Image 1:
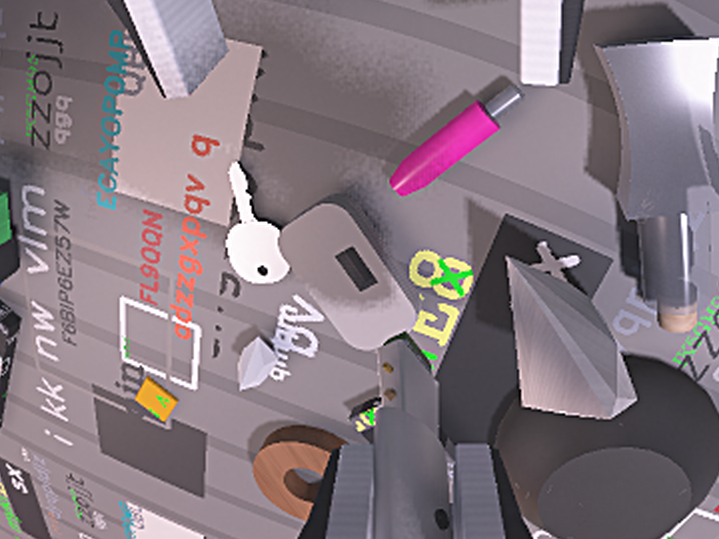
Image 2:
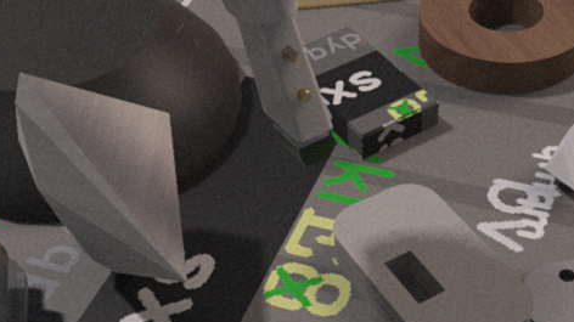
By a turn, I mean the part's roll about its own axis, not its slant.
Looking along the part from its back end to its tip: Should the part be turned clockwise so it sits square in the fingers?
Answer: Yes
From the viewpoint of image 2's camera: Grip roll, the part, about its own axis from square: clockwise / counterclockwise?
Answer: Counterclockwise
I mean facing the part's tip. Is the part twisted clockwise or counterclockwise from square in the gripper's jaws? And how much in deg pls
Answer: Clockwise, 29.3 degrees
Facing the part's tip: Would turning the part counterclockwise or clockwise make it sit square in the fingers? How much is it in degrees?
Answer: Counterclockwise, 29.3 degrees
